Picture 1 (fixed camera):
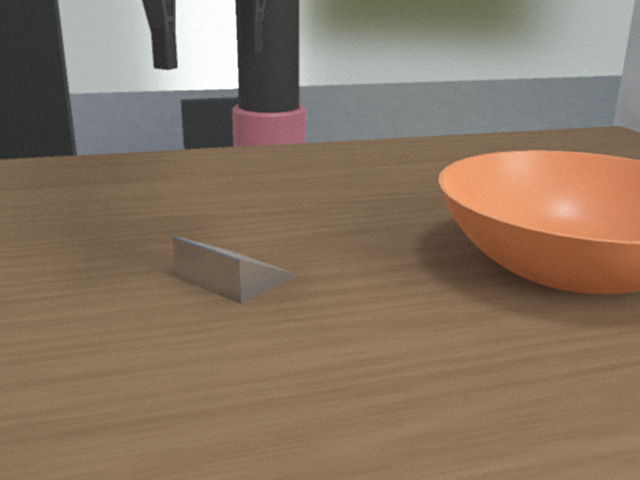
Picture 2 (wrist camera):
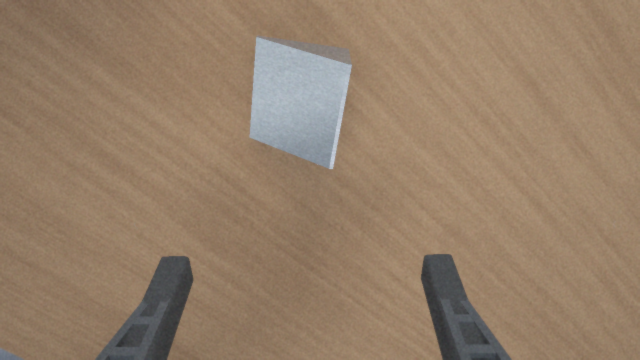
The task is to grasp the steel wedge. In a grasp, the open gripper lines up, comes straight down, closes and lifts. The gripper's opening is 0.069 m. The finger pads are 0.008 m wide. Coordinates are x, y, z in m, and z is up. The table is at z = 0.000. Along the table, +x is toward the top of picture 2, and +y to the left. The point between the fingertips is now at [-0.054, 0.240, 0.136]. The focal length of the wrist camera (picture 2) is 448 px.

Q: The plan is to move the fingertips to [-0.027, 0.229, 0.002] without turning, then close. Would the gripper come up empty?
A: Yes

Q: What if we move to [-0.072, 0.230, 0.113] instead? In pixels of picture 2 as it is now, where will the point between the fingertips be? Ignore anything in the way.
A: [336, 261]
